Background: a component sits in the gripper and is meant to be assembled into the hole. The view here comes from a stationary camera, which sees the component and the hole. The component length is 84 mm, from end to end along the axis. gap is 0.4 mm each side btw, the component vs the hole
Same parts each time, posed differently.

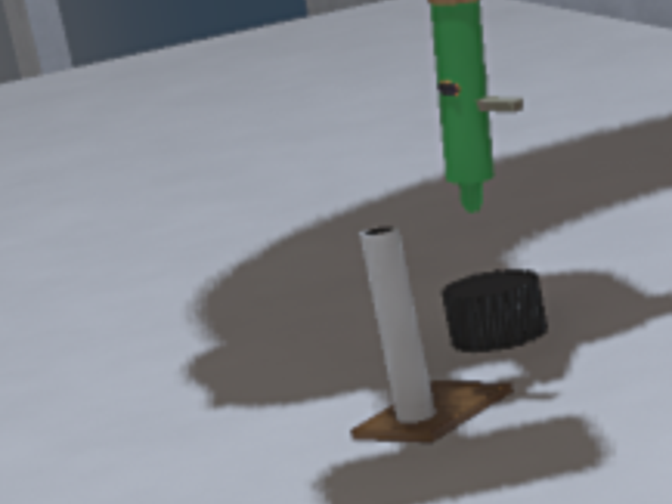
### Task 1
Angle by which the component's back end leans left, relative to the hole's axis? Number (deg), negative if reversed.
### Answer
-5

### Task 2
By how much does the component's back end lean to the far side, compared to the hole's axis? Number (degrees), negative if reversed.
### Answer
-2
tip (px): [472, 211]
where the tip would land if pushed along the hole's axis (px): [473, 212]

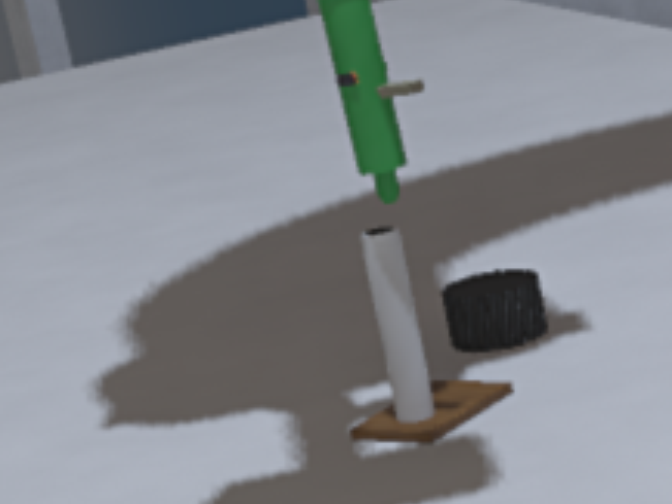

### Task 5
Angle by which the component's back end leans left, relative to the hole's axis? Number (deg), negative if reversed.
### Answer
2

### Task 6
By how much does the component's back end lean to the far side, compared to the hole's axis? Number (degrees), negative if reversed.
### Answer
2
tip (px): [391, 202]
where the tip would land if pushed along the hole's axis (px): [396, 231]

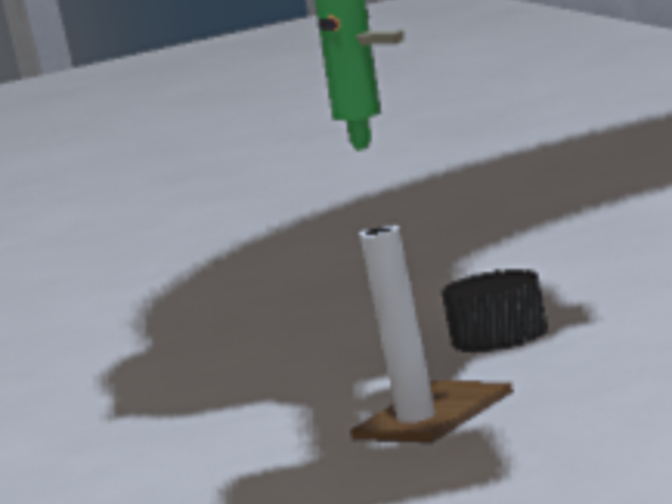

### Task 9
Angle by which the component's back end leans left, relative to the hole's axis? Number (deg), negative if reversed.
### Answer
-3
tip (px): [361, 149]
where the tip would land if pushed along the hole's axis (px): [377, 227]

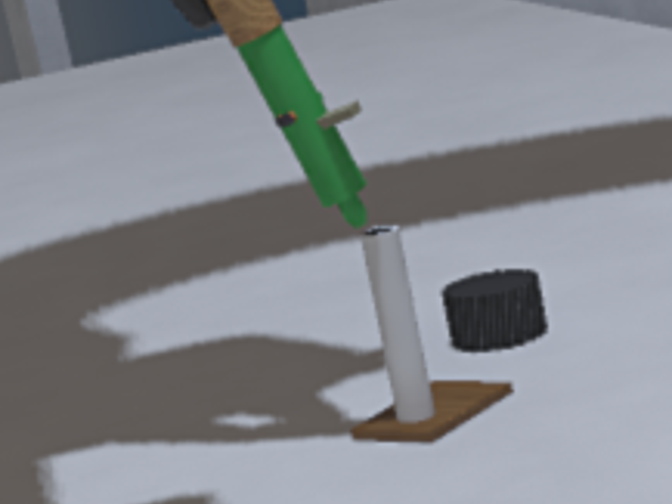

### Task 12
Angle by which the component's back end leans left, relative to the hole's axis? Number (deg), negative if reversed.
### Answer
17
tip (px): [361, 225]
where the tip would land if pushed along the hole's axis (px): [363, 235]
